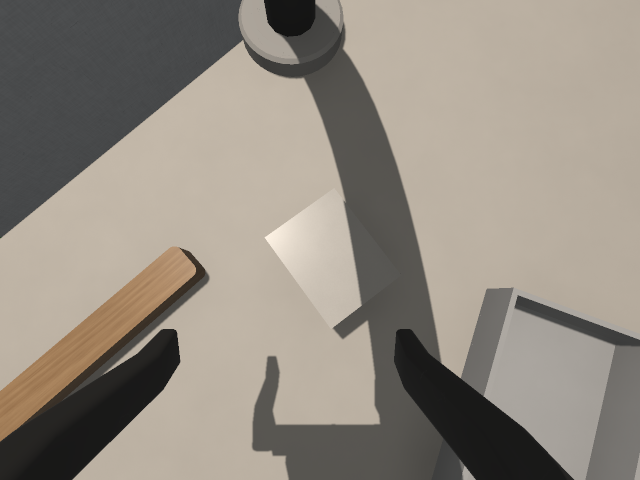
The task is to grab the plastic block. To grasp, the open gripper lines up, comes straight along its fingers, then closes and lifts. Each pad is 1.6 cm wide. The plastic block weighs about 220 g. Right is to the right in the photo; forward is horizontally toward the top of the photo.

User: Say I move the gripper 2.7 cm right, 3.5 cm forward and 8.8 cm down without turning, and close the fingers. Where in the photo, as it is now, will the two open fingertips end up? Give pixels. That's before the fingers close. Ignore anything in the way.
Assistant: (273, 272) and (402, 273)

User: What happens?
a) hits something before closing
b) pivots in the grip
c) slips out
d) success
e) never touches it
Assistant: d

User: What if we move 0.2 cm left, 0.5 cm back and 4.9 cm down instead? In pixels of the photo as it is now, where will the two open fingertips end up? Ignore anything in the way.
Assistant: (209, 342) and (370, 342)
